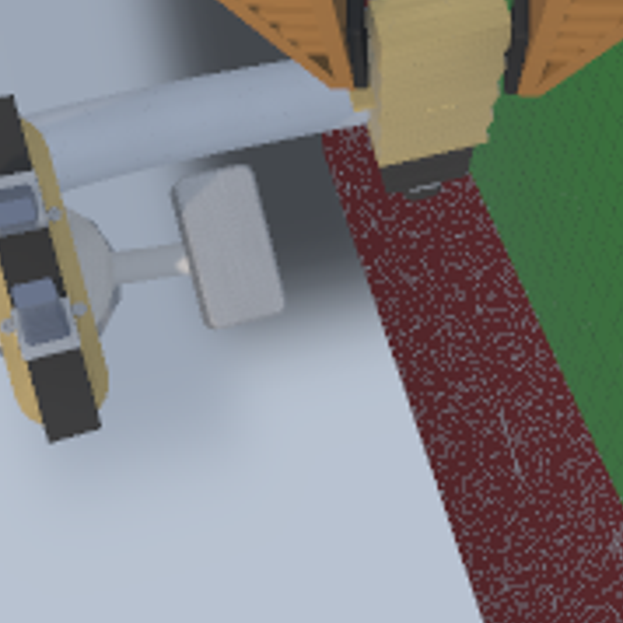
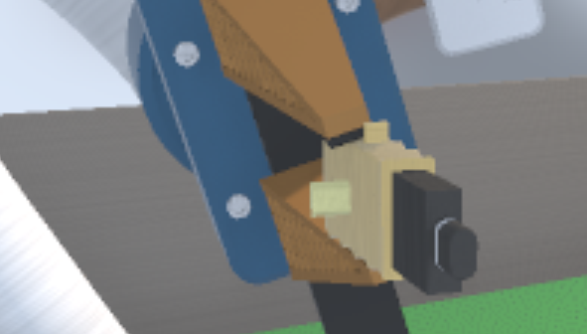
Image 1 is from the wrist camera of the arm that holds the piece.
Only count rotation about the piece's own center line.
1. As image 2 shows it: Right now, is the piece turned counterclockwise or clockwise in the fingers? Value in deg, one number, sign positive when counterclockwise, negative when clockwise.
-17

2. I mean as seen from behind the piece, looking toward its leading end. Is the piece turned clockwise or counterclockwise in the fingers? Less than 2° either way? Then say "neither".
counterclockwise
